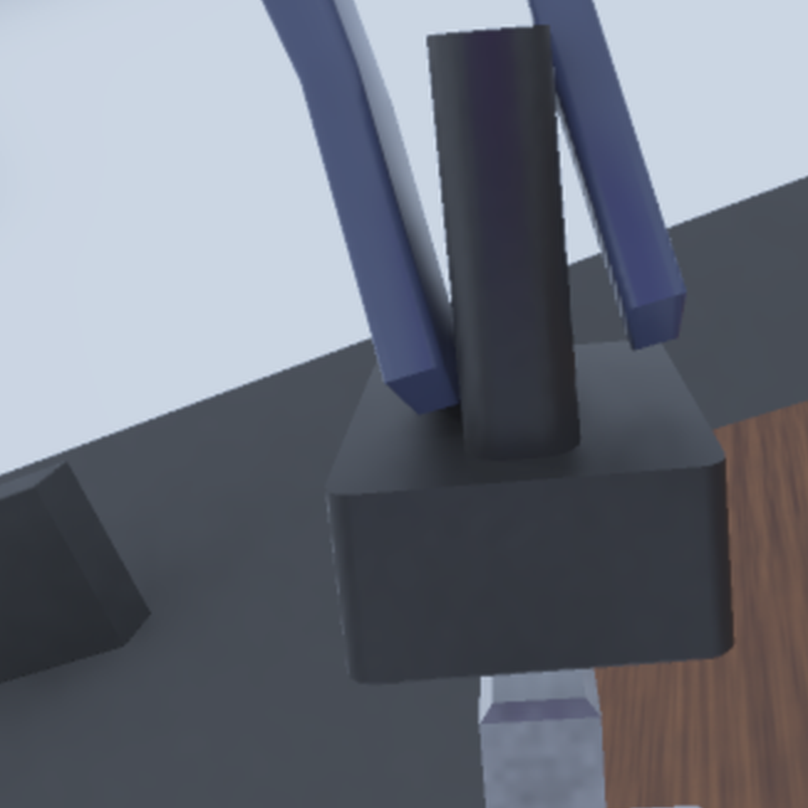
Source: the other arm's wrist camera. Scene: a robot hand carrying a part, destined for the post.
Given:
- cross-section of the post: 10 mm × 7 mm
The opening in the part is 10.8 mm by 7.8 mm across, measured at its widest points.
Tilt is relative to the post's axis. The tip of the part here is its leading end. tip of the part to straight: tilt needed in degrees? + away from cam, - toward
+2°

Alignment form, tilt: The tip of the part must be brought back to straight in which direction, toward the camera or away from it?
The tip must be brought back 2° away from the camera.

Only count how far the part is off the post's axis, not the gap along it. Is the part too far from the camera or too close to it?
Too close to the camera, by 2.7 mm.

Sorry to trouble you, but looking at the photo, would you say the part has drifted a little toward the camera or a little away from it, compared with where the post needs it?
toward
